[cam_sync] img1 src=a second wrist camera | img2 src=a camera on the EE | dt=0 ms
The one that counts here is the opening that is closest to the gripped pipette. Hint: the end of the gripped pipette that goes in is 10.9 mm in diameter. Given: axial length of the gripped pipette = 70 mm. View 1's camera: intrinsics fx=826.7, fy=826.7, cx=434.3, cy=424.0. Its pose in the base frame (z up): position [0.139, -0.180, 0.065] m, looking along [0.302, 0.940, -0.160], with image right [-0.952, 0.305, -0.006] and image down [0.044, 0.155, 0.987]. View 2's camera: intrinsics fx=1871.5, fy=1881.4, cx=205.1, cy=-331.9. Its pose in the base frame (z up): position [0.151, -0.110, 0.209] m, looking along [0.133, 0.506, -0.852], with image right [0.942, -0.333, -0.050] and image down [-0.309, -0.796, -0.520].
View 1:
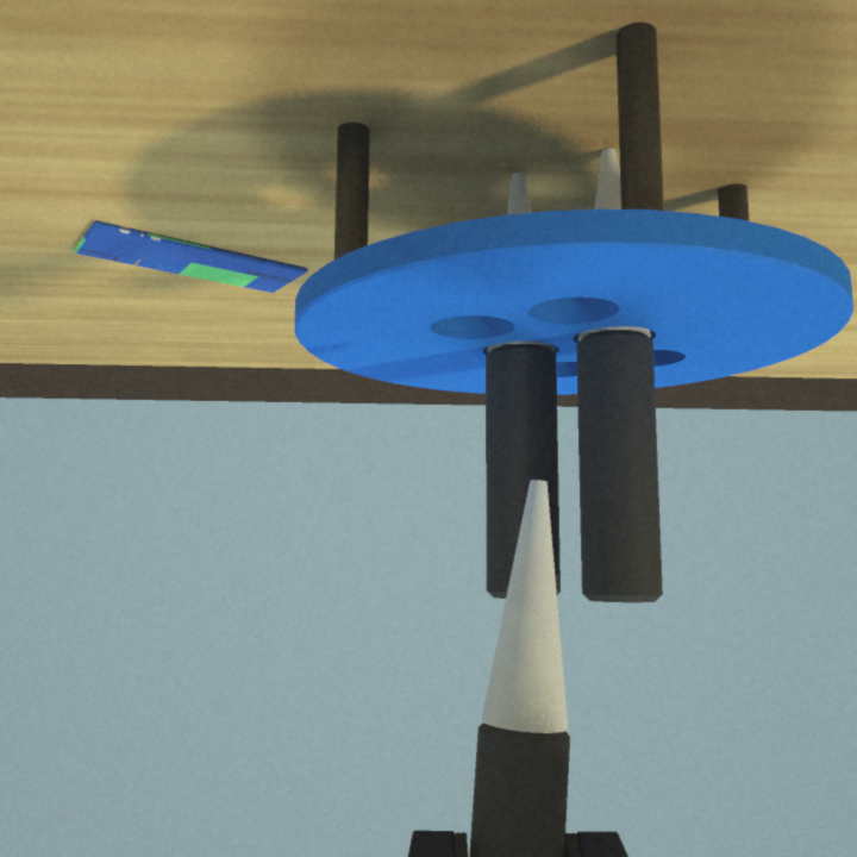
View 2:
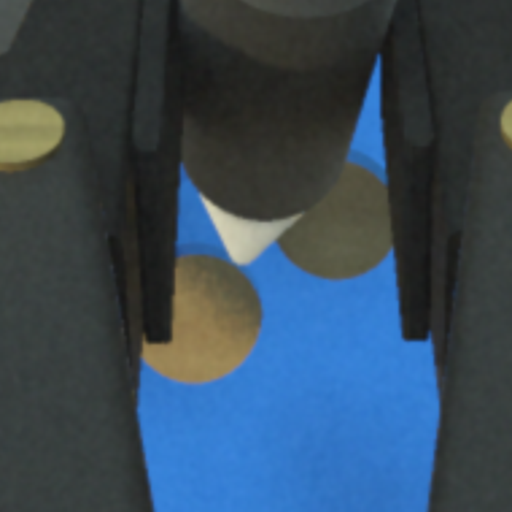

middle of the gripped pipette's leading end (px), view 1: (538, 481)
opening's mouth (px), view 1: (573, 311)
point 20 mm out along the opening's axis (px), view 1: (576, 455)
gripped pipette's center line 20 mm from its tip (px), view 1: (529, 636)
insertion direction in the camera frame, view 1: [0.01, -0.99, 0.16]
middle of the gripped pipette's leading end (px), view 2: (242, 250)
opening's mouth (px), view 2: (194, 311)
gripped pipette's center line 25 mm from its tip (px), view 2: (257, 163)
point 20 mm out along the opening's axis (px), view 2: (181, 256)
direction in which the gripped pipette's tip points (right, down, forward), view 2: [-0.02, 0.51, 0.86]
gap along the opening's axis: 24 mm
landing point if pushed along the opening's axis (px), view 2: (251, 316)
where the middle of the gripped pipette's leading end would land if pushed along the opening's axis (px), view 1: (536, 309)
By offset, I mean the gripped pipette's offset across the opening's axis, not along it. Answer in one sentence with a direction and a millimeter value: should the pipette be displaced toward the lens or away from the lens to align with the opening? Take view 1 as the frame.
It should be displaced 1 mm away from the lens.
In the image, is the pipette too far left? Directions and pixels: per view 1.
Yes
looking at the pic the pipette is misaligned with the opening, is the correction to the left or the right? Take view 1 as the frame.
to the right
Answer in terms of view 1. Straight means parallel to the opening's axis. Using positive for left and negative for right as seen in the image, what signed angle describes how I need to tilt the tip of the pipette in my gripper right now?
4.1°
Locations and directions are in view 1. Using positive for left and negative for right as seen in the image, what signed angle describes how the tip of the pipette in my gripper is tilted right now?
-4.1°
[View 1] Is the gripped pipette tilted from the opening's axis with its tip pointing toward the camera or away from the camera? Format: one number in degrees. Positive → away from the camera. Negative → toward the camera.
1.5
